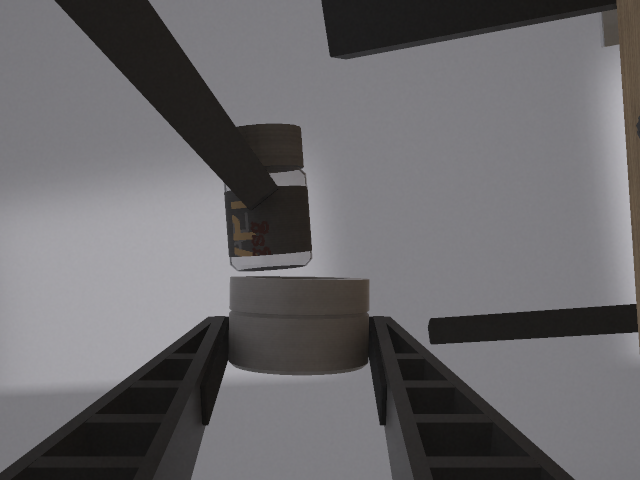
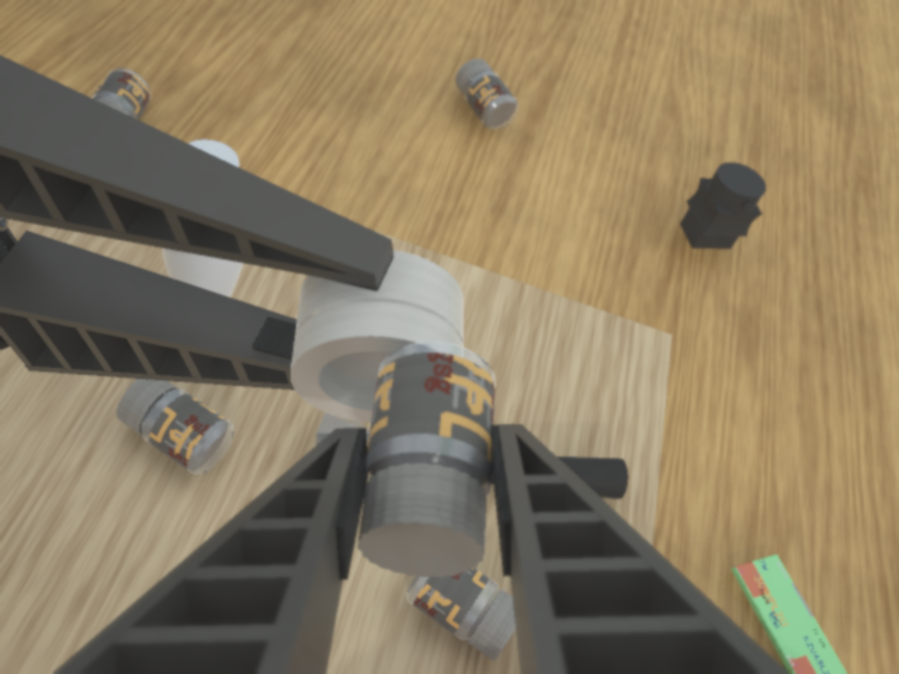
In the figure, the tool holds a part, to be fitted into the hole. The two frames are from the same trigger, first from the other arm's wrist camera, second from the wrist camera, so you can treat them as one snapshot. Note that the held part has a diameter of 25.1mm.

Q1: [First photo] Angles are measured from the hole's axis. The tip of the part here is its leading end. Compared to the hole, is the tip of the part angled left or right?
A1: Right.
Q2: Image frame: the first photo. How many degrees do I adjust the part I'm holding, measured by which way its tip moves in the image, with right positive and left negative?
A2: -5°
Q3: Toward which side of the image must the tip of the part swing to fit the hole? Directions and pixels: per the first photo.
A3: Left
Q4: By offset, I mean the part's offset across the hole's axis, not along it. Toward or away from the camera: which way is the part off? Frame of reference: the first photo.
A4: Away from the camera
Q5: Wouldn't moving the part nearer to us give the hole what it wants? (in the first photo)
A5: Yes
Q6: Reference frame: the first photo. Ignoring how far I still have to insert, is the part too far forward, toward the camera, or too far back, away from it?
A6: It's too far back.
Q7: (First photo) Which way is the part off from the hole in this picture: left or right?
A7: left
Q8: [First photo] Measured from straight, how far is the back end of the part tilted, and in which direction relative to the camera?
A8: 3°, toward the camera
